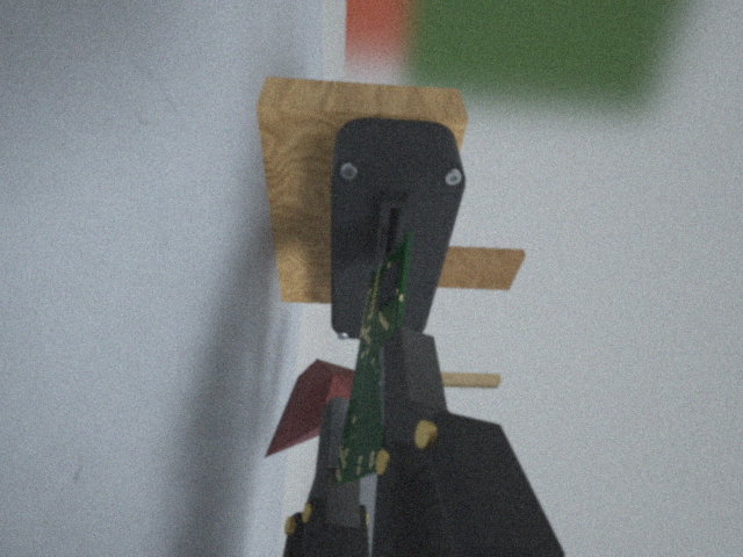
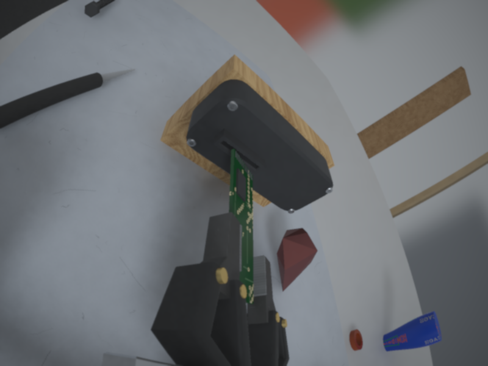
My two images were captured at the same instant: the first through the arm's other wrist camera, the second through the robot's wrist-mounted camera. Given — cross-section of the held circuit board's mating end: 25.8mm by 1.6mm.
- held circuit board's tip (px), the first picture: (391, 252)
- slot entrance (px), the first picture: (390, 240)
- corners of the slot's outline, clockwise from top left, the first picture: (391, 209), (399, 209), (390, 267), (383, 267)
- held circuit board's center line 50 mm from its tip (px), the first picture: (369, 397)
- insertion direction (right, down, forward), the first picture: [-0.01, -0.75, 0.66]
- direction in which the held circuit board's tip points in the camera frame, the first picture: [0.14, -0.81, 0.57]
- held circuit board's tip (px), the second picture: (242, 163)
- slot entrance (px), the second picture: (240, 156)
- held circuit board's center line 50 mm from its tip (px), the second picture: (241, 256)
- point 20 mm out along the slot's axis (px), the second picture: (240, 184)
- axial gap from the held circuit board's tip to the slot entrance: 4.2 mm
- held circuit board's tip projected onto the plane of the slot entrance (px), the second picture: (242, 157)
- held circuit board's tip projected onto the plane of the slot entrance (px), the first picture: (390, 243)
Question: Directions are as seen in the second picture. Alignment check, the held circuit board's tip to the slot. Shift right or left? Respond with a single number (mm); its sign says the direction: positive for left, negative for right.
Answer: 1.1
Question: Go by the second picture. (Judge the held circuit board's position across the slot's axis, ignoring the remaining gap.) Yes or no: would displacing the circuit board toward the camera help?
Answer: Yes
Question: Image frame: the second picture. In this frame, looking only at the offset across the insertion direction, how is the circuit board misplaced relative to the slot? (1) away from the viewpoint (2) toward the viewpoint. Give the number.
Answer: 1
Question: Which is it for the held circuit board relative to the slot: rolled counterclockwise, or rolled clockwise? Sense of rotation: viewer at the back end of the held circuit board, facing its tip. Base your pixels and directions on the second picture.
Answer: clockwise
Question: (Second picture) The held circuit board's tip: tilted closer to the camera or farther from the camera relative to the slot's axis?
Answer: closer
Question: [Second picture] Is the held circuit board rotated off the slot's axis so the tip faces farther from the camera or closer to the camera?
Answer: closer
